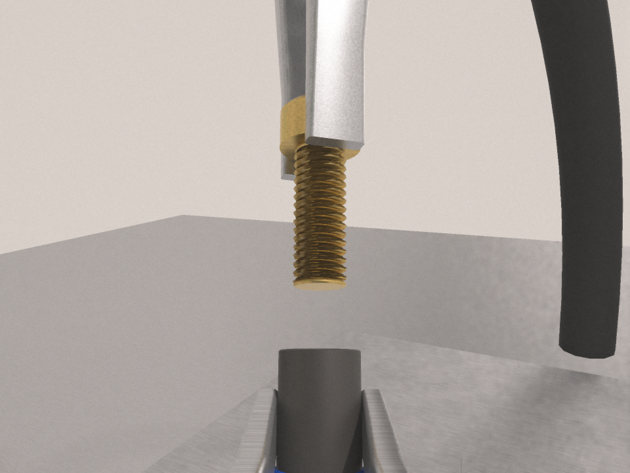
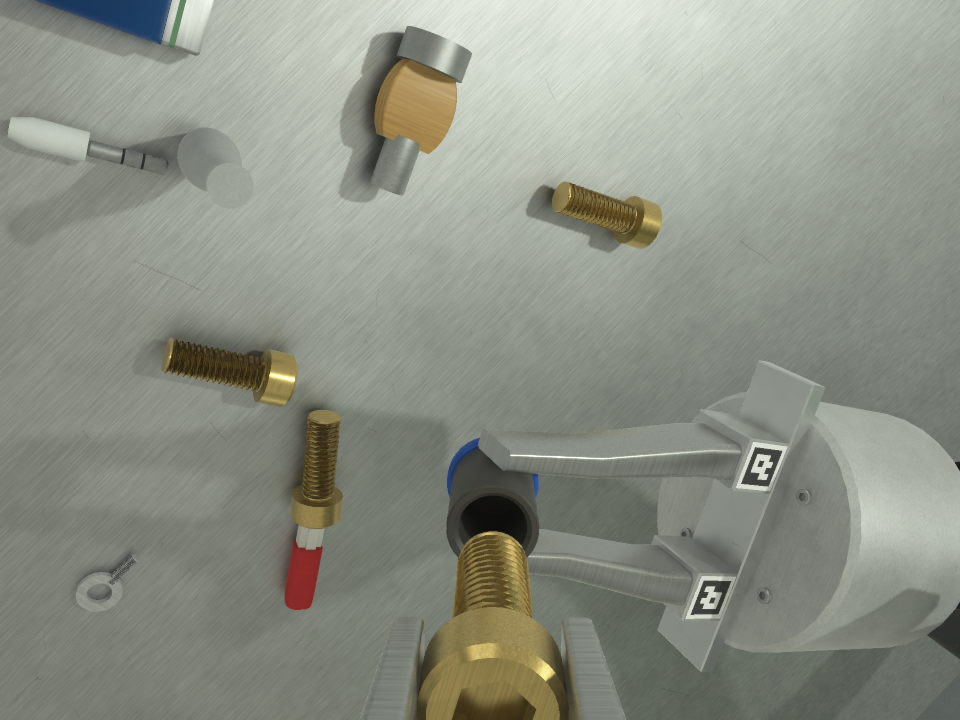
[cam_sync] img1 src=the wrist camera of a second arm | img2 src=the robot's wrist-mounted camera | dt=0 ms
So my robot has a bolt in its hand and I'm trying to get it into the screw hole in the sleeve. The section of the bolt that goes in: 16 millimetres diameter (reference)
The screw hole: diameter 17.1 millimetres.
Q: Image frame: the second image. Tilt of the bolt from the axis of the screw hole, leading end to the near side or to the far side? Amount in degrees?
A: 0 degrees
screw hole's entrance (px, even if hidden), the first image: x=319, y=350
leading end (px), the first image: x=319, y=286
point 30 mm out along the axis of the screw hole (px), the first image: x=319, y=245
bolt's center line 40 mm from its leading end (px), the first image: x=320, y=156
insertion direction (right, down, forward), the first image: [0.00, 0.97, -0.24]
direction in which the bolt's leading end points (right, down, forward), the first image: [0.00, 0.97, -0.24]
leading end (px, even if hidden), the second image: x=492, y=562
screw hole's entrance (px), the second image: x=492, y=529
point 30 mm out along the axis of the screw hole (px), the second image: x=492, y=588
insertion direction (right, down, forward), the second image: [0.01, -0.22, 0.98]
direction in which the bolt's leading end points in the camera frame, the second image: [0.01, -0.22, 0.98]
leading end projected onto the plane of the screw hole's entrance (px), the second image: x=492, y=529
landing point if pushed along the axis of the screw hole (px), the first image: x=319, y=350

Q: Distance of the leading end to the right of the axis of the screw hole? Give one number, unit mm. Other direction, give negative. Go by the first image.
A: 0

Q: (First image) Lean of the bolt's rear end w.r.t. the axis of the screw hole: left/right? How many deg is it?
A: 0 degrees
